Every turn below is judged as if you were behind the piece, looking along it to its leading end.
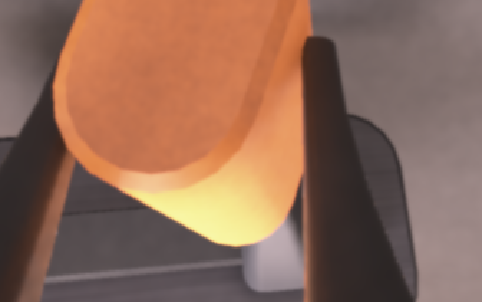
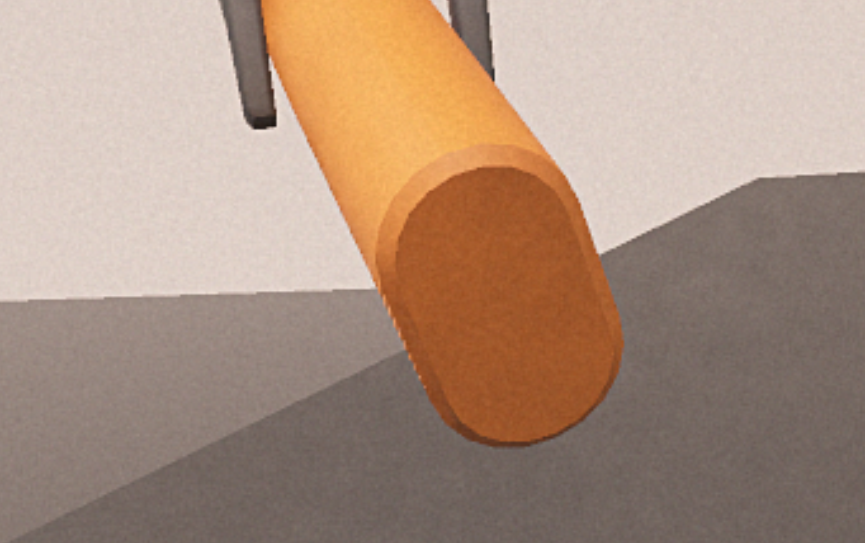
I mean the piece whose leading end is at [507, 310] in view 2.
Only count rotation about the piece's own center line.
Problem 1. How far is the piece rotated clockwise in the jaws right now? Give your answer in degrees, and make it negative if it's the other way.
17

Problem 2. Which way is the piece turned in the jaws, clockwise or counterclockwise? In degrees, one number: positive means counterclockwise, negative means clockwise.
-17
